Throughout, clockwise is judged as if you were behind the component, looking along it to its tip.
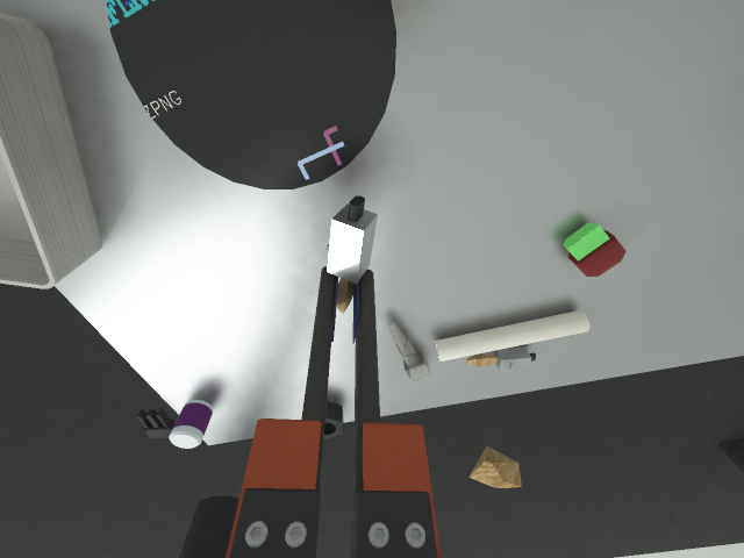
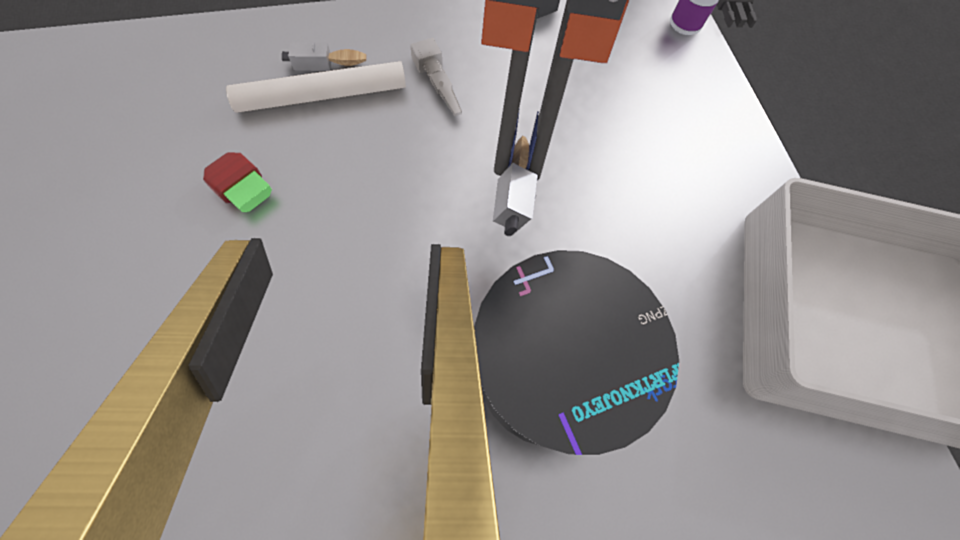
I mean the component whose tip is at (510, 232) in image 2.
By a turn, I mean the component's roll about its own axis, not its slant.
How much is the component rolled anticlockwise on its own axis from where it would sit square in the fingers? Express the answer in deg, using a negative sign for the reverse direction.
24.8
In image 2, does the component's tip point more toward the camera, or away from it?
Toward
